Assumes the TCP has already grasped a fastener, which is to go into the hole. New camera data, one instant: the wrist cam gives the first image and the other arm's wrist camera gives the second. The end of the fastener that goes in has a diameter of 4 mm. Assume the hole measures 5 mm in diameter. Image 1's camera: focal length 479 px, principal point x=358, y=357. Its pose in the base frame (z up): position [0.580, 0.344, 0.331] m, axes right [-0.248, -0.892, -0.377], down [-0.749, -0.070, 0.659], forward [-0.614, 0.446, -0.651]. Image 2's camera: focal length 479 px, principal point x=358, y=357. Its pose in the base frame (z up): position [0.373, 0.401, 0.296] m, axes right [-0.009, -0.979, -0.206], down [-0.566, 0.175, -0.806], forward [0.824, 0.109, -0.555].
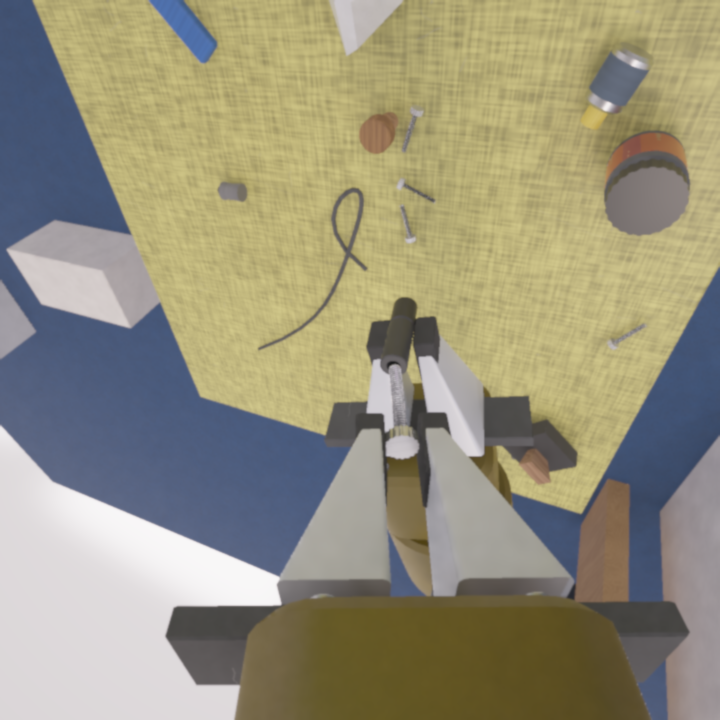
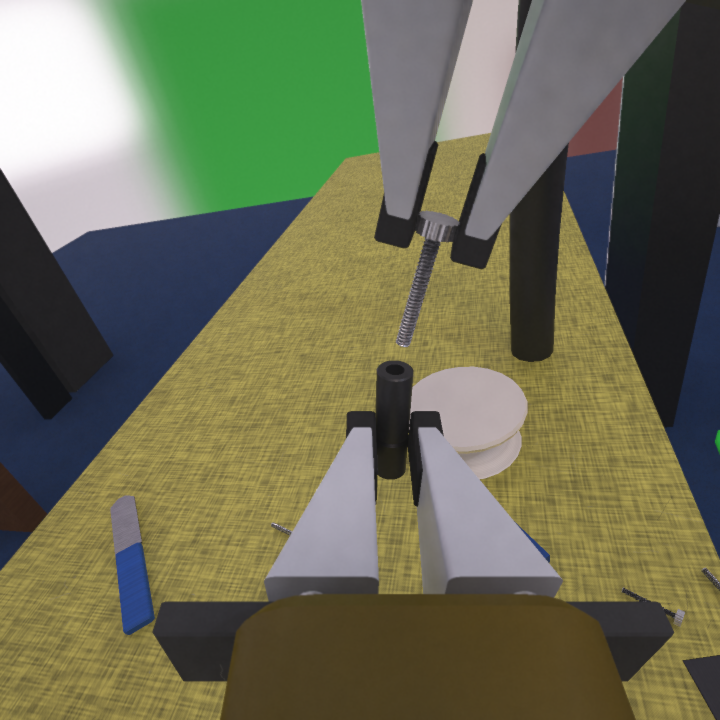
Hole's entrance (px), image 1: x=393, y=366
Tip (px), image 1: x=394, y=368
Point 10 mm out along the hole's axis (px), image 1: x=389, y=386
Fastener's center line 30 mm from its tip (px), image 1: x=401, y=437
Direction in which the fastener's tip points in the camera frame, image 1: [0.00, -0.62, 0.78]
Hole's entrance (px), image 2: x=395, y=369
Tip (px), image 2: x=402, y=343
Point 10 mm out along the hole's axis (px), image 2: x=396, y=336
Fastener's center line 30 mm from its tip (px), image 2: x=434, y=233
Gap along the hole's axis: 6 mm
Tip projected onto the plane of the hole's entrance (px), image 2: x=401, y=361
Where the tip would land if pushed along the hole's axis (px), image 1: x=397, y=357
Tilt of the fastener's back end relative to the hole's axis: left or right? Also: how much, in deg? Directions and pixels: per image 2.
Right, 11.0 degrees
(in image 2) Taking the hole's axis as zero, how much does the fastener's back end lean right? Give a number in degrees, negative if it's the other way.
11.0
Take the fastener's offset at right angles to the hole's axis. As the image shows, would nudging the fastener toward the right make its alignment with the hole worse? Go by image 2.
Yes
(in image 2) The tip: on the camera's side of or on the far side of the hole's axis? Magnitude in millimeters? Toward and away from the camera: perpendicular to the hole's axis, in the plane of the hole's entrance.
Far side, 4 mm
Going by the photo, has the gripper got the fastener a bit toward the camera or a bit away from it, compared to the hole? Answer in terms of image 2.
A bit away from the camera, 4 mm.
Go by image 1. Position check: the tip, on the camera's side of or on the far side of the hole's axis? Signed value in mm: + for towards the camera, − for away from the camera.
4
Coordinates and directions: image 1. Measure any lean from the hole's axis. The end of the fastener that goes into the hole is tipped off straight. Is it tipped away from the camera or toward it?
away
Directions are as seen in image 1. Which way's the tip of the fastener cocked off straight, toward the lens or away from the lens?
Away
